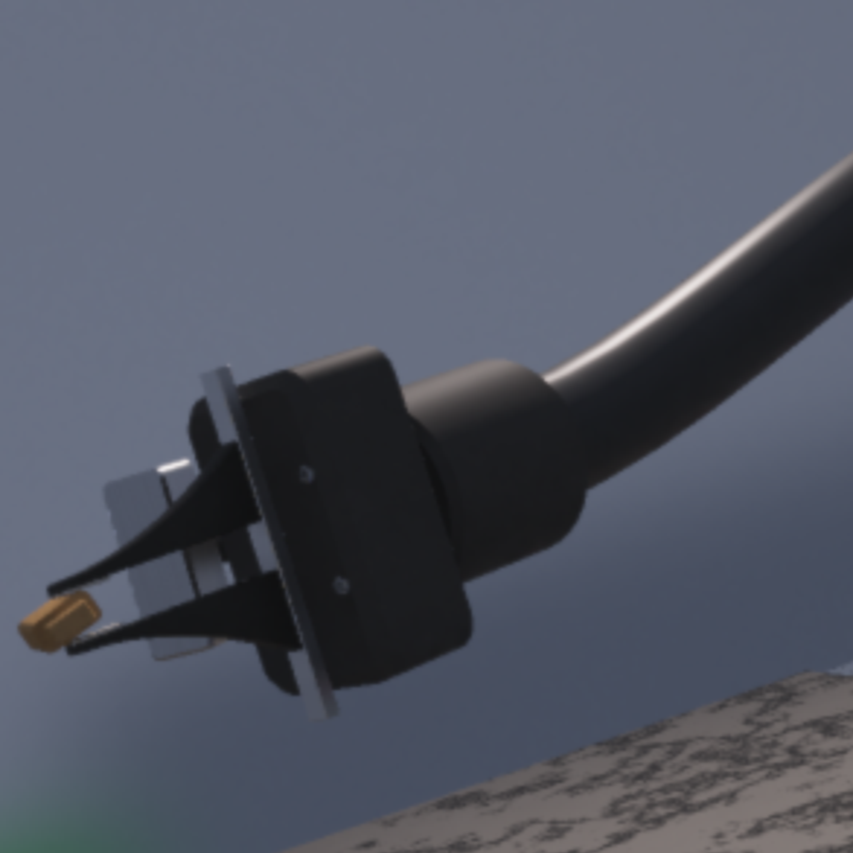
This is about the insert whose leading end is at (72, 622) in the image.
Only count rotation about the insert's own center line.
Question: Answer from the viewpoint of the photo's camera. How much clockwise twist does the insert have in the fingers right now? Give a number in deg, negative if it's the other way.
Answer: -18
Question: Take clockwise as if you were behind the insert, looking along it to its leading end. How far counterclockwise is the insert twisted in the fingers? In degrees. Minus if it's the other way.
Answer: -18
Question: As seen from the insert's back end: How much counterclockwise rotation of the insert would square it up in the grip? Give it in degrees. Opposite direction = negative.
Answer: 18
